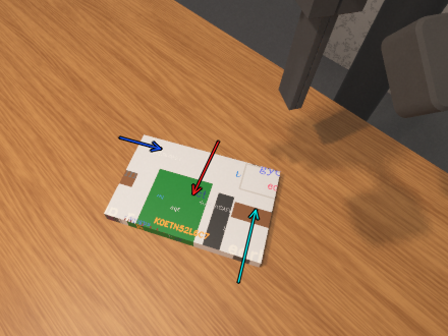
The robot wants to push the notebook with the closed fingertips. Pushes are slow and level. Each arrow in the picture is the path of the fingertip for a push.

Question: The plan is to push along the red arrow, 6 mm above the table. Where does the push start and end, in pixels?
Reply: From (218, 141) to (193, 194)

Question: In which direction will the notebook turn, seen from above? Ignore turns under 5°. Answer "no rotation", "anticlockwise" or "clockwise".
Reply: no rotation
